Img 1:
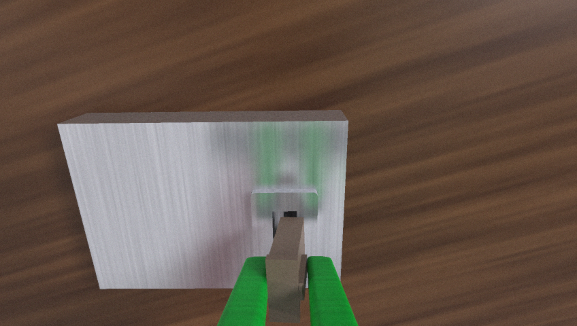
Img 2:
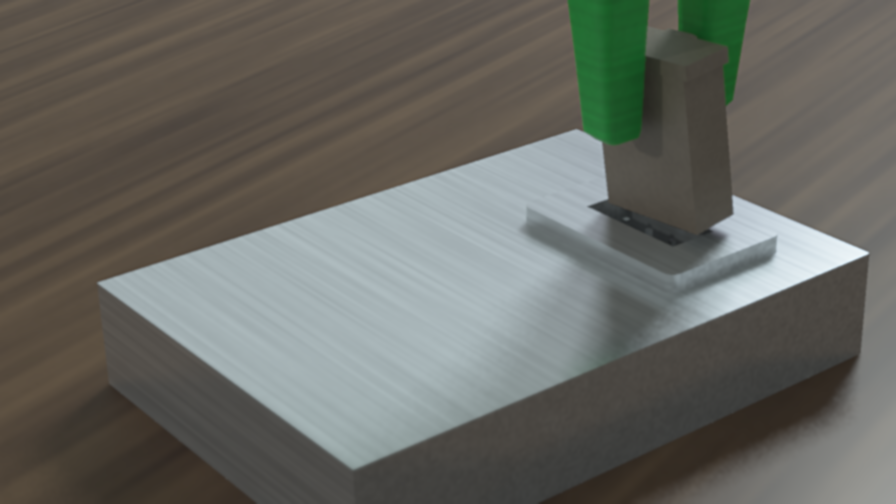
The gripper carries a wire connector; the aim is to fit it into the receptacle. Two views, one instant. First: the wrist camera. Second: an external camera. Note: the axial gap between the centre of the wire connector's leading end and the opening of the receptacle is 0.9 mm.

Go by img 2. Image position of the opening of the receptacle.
(649, 218)
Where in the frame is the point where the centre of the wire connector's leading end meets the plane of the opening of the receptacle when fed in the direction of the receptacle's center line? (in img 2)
(670, 216)
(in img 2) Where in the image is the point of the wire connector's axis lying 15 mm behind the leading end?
(660, 101)
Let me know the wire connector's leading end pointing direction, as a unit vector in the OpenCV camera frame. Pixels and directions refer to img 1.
[0.12, -0.30, 0.95]
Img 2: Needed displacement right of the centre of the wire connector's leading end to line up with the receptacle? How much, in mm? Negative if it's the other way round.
-2.6
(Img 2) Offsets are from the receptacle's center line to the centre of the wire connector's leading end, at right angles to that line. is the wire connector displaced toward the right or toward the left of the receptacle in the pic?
toward the right
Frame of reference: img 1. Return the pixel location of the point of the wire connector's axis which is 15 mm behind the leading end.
(287, 271)
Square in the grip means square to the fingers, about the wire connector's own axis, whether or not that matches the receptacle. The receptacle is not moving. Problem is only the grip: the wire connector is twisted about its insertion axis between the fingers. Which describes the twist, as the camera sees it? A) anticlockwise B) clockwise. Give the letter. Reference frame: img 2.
A
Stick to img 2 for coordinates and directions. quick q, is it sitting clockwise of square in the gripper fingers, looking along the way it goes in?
no
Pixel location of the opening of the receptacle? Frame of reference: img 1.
(284, 235)
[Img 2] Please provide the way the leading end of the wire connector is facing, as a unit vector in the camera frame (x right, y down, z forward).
[0.14, 0.88, 0.45]
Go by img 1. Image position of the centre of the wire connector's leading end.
(293, 240)
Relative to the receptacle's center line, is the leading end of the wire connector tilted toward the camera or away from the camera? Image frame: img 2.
Away
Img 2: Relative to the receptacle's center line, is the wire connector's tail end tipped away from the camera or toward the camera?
Toward
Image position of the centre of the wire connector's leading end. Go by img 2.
(670, 210)
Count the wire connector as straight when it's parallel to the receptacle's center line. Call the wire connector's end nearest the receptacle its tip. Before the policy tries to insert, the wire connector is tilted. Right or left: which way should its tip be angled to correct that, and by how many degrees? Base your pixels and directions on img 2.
Left, 6 degrees
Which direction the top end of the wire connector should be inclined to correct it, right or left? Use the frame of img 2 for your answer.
It should be inclined to the right.
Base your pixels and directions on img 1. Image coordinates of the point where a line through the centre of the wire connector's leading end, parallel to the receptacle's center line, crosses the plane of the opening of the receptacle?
(293, 239)
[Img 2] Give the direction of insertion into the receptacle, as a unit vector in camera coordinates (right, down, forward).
[0.02, 0.90, 0.43]
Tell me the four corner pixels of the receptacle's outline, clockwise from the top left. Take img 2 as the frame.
(586, 206), (626, 192), (714, 231), (672, 246)
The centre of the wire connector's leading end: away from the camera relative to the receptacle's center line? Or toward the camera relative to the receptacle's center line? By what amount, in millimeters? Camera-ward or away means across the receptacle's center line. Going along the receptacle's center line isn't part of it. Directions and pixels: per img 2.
Away, 0.8 mm
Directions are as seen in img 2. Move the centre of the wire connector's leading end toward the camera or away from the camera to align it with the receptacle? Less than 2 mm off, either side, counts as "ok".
ok
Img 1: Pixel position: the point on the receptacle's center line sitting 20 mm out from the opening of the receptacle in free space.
(283, 281)
